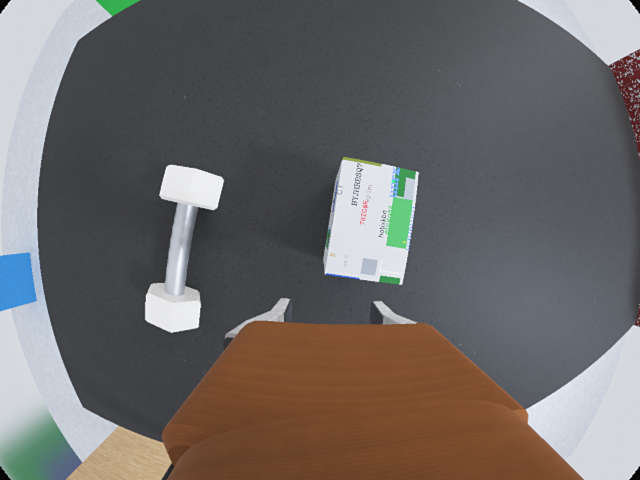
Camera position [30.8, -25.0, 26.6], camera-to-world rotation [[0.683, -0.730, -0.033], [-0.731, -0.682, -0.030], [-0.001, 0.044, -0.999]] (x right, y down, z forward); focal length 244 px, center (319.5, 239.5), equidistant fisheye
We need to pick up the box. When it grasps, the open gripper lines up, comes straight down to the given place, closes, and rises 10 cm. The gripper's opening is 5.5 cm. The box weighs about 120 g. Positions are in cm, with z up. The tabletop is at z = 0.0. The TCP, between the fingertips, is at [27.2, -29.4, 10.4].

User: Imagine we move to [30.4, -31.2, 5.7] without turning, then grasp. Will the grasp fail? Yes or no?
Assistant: Yes

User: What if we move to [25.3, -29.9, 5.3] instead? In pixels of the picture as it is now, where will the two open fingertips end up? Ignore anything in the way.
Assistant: [288, 309] and [348, 311]

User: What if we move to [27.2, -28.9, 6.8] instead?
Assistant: [292, 291] and [357, 293]

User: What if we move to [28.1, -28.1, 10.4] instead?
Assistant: [286, 287] and [366, 290]

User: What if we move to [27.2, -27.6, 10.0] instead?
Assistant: [273, 290] and [351, 293]
